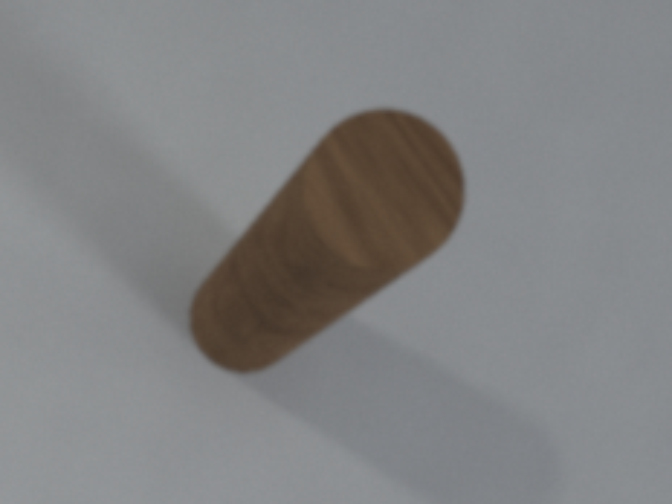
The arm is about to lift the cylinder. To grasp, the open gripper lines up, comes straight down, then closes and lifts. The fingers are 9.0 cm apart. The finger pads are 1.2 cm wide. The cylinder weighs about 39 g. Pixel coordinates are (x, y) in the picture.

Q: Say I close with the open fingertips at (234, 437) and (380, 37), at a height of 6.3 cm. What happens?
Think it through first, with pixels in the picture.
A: Way in: clear.
The fingers overlap it by 3.2 cm from their tips.
Width at the pads: 2.8 cm
Once gripped, the pads press on it head-on.
Weight: about 39 g
Center of mass: (300, 266), 0.4 cm horizontally from the middle of where it's gripped
The pads can hold that.
Answer: It's held firmly, and lifts cleanly.
